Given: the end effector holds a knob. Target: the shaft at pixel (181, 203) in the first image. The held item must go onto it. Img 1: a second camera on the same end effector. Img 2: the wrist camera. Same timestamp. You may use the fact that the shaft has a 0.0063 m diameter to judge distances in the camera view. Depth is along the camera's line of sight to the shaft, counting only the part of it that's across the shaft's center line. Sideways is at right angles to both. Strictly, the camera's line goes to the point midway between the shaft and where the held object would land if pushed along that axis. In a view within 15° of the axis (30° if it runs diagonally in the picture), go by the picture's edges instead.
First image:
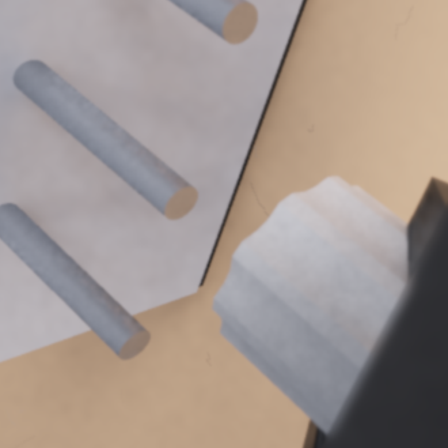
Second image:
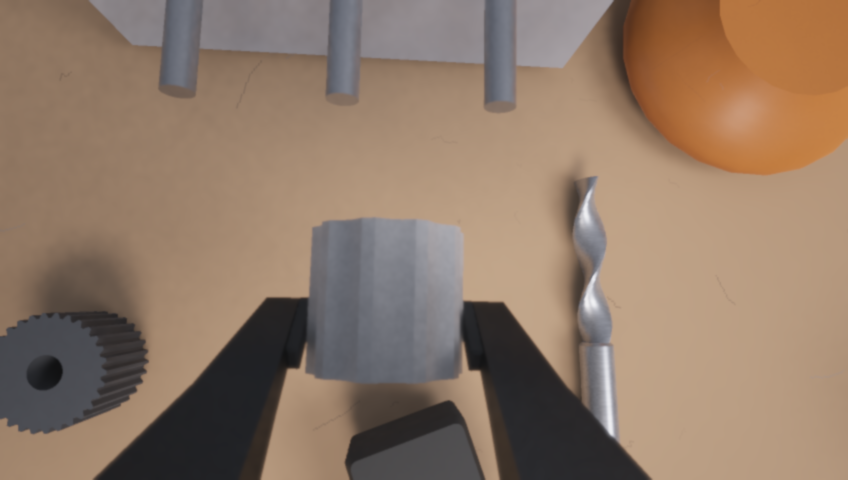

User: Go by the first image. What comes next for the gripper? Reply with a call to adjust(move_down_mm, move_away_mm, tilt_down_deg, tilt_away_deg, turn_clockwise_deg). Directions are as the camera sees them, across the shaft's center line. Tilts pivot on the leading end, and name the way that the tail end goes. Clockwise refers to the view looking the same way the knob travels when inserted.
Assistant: adjust(4.0, 10.6, -1, 1, 0)

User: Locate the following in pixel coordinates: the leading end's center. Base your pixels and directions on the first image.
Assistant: [293, 259]

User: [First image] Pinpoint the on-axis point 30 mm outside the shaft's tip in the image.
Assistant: [318, 319]

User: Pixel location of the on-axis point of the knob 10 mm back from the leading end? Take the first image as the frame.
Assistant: [347, 305]

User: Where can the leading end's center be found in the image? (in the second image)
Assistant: [389, 231]

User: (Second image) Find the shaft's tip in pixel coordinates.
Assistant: [342, 99]

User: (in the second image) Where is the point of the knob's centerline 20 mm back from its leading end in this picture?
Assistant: [385, 348]

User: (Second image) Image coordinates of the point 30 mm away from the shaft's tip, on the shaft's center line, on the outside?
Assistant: [335, 256]

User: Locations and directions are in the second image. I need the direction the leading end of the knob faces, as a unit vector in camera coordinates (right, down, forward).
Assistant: [0.02, -0.99, 0.14]

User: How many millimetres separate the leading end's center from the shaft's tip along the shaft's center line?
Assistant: 26 mm

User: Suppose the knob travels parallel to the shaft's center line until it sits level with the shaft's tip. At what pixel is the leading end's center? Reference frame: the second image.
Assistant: [393, 89]

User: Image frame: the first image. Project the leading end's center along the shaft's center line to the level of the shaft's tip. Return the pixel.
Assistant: [167, 155]

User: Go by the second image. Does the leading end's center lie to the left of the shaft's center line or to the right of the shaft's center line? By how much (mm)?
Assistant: Right, 9 mm
